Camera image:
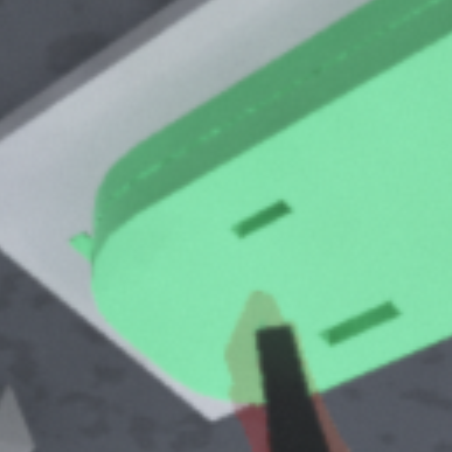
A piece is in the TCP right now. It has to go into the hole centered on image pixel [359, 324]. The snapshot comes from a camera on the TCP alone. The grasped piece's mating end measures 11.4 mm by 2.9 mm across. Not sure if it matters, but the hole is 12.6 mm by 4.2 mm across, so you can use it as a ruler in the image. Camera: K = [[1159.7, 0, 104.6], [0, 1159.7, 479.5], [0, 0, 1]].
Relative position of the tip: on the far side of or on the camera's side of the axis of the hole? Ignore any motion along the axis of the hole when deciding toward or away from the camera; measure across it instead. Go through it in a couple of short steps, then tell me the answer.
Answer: Tip at (246, 323), hole at (359, 324)
Gap along the axis ≈ 15.4 mm
Pushed straight in, it lands at (240, 240)
Its miss has a component of 98.3 px towards the camera
Scale that way ≈ 4.53 px/mm
Offset = 98.3 / 4.53 = 21.7 mm
=> camera's side
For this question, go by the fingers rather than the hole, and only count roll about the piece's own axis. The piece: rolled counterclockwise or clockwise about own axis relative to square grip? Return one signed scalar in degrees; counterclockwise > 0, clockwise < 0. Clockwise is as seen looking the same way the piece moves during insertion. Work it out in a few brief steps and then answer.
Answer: Across its tip, its midline runs from (237, 321) to (255, 324)
Square in the fingers, that would run from (236, 325) to (256, 320)
So it's rolled about 26° clockwise
=> -26
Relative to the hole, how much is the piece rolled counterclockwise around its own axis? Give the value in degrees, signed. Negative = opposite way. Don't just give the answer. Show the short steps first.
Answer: Across its tip, its midline runs from (237, 321) to (255, 324)
Matched to the hole, that would run from (240, 317) to (252, 328)
So it's rolled about 34° counterclockwise
=> 34
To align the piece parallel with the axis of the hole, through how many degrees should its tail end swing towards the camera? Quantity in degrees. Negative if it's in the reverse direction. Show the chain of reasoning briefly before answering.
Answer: Tip at (246, 323)
10 mm back along its center line: (265, 371)
If it were straight, that would be at (250, 381)
The difference has a component of 5.9 px towards the camera
At about 4.73 px/mm, that's 5.9 / 4.73 = 1.2 mm
Its tail end leans asin(1.2 / 10) = 7° that way, so its tip points away from the camera
=> -7
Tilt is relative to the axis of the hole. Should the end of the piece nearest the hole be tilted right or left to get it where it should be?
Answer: right
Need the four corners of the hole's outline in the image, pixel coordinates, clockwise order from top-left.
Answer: (316, 333), (389, 300), (402, 314), (330, 347)
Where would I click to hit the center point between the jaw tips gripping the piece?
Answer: (278, 394)
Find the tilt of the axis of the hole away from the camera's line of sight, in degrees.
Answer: 50 degrees
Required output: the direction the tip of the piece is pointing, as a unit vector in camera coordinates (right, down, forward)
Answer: [-0.17, -0.72, 0.67]
